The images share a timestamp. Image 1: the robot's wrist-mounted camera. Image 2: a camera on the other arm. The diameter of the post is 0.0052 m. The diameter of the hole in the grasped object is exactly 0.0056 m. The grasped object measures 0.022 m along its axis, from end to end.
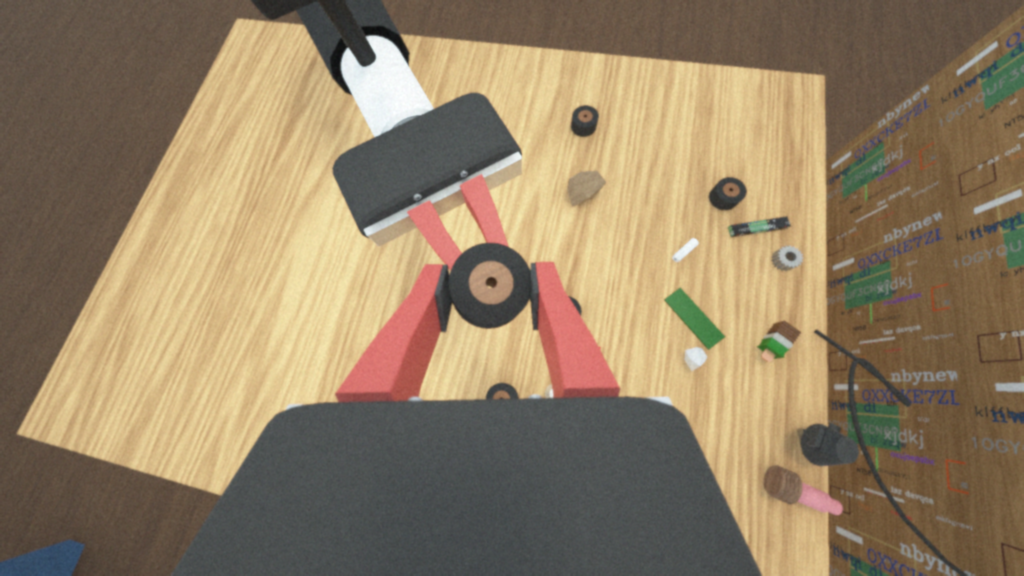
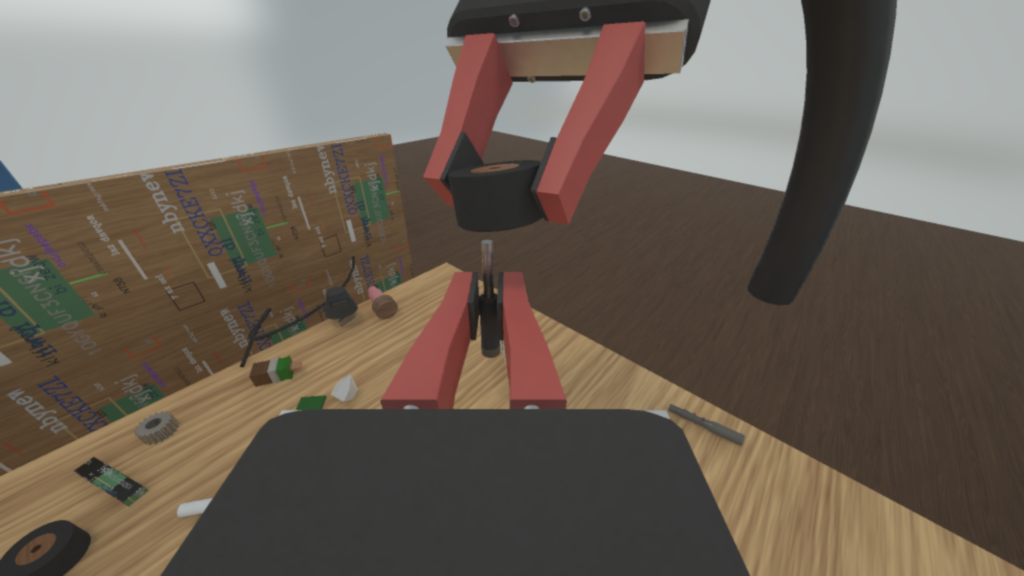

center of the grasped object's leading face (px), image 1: x=488, y=291
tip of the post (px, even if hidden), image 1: x=500, y=288
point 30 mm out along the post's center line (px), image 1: x=497, y=275
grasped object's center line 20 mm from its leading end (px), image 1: x=491, y=283
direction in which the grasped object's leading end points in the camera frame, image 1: [-0.12, 0.20, 0.97]
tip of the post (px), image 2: x=486, y=241
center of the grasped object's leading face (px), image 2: x=501, y=218
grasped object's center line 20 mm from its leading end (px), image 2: x=495, y=172
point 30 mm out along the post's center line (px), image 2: x=484, y=174
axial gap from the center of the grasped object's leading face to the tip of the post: 1.07 cm
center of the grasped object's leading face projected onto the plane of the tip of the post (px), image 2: x=501, y=241
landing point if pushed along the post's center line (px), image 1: x=490, y=295
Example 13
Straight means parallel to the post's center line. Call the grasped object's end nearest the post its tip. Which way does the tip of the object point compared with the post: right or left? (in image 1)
Left
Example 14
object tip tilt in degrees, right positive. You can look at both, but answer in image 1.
-7
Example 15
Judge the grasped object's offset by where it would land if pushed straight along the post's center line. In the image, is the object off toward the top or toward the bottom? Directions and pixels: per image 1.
Bottom
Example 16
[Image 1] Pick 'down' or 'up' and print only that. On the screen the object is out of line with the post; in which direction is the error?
down
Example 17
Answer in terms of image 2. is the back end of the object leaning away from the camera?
yes
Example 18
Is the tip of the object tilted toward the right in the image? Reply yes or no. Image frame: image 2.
yes
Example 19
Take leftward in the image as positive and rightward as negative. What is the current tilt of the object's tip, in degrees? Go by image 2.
-7°
